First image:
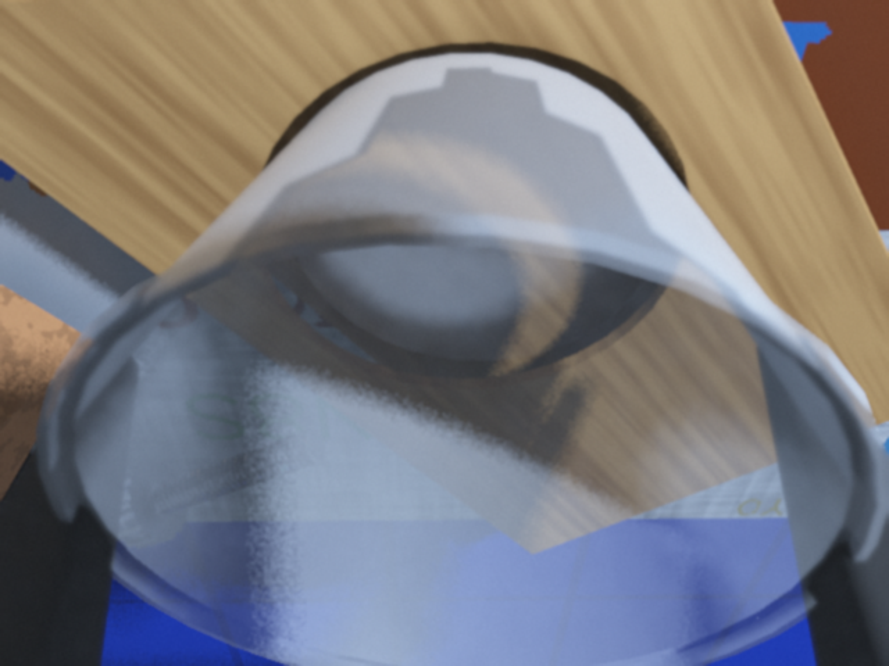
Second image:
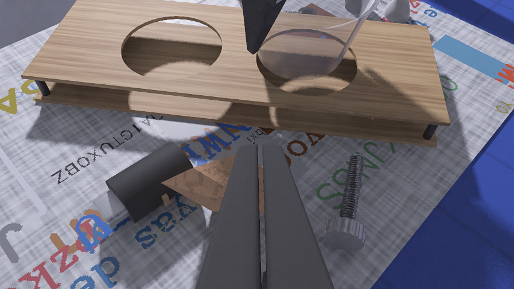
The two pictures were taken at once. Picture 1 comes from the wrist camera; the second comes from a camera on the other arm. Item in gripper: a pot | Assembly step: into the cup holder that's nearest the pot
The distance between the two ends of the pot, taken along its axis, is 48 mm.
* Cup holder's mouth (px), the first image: [471, 248]
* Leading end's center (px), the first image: [472, 233]
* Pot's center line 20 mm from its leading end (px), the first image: [465, 337]
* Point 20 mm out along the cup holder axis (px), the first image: [477, 345]
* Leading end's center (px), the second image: [299, 49]
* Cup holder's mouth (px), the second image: [306, 59]
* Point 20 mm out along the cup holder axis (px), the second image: [311, 32]
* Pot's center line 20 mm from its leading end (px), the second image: [302, 23]
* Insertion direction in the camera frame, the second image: [-0.03, 0.62, 0.78]
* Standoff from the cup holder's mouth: 4.5 mm
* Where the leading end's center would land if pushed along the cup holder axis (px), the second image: [299, 54]
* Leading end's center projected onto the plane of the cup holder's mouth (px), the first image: [471, 213]
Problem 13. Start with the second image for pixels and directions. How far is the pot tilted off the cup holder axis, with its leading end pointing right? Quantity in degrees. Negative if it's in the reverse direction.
2
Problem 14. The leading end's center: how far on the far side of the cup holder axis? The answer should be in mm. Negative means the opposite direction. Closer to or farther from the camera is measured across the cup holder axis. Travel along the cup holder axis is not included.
3.5
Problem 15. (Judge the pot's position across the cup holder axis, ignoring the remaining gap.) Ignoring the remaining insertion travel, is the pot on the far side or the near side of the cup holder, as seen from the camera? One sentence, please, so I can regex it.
It is on the far side.
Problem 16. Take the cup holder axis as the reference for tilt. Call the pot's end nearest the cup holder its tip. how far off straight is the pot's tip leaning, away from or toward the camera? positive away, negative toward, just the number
+4°
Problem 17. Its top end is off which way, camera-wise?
Toward the camera.
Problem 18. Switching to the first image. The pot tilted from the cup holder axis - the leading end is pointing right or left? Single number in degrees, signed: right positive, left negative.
5
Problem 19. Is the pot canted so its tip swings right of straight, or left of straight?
Right
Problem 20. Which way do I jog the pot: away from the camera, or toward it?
away
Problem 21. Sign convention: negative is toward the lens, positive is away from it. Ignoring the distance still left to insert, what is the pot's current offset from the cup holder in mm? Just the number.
-6.4
